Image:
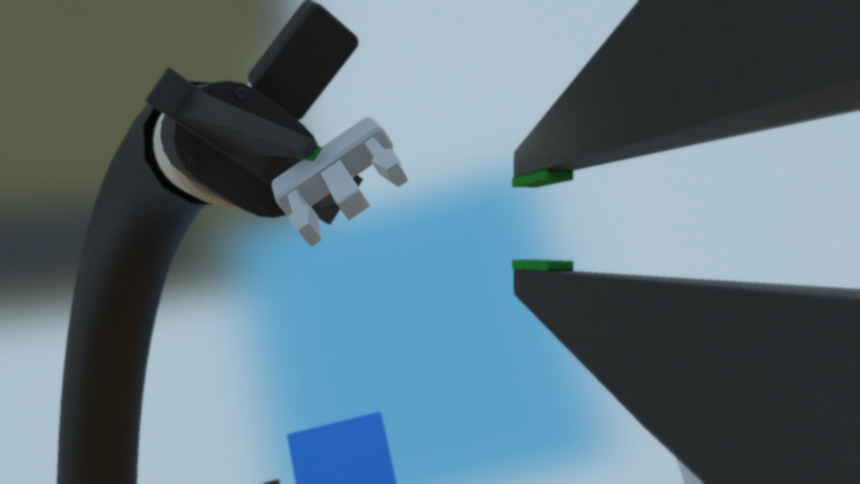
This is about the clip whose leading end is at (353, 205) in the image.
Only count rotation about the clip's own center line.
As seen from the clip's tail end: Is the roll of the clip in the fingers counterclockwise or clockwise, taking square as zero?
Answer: Counterclockwise
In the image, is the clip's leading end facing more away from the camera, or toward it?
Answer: Toward
